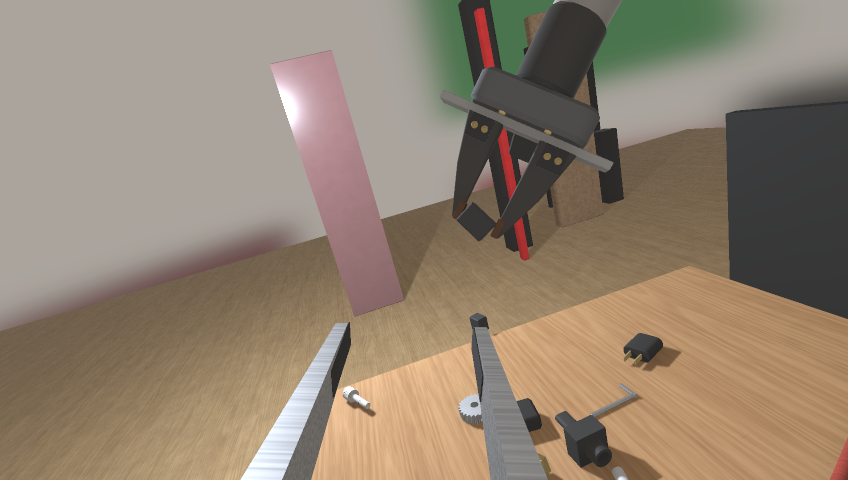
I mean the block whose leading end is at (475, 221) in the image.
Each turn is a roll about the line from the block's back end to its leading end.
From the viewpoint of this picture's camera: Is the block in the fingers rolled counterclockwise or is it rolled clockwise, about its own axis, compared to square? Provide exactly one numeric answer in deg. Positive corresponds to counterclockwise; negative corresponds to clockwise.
-17
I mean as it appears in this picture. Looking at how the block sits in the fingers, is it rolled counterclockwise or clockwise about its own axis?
Clockwise
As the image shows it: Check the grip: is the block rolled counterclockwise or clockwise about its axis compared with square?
Clockwise
